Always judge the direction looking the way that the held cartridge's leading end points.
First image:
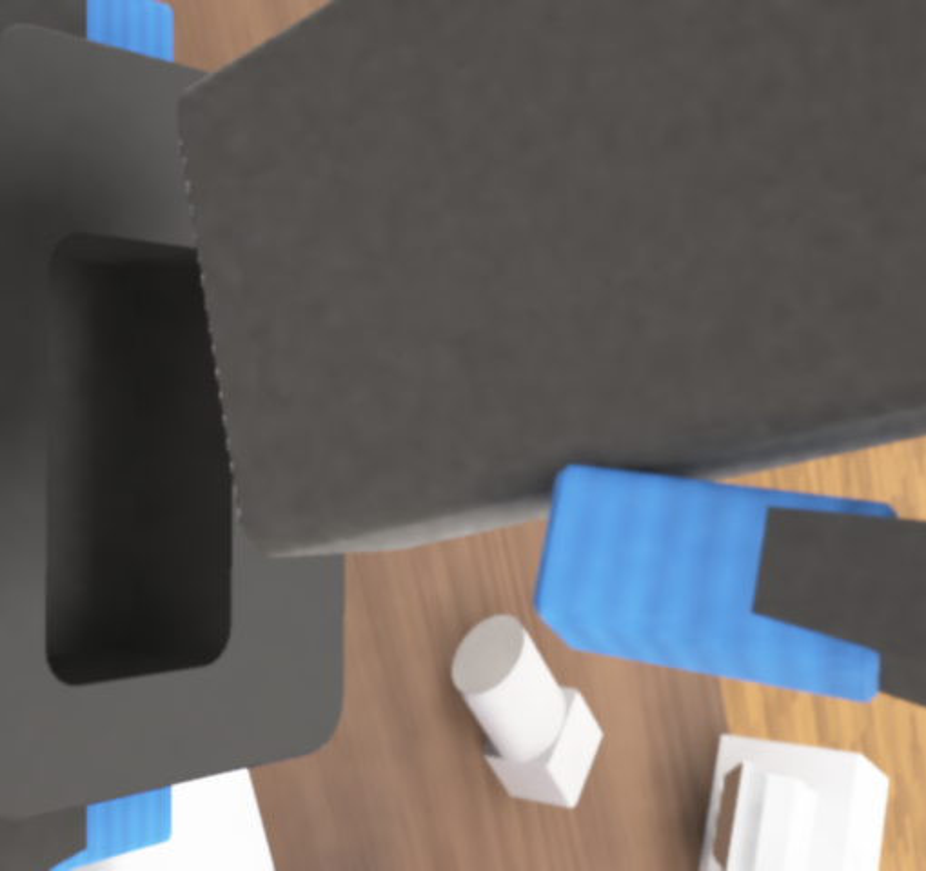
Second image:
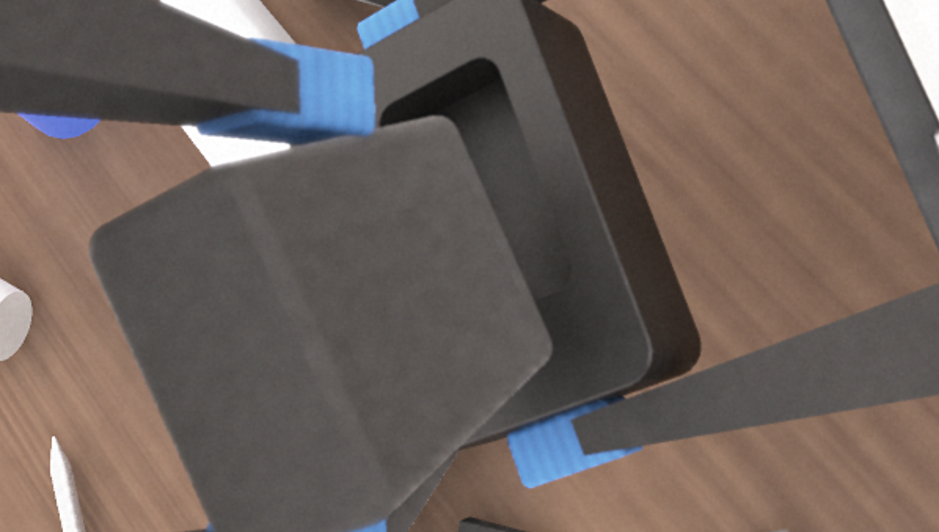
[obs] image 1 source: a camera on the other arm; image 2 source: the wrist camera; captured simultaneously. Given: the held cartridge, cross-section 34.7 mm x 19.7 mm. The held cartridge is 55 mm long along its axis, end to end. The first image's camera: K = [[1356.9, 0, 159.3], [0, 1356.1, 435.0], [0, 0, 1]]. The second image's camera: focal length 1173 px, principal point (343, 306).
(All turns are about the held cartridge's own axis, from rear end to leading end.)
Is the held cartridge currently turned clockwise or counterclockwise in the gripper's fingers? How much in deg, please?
counterclockwise, 19°
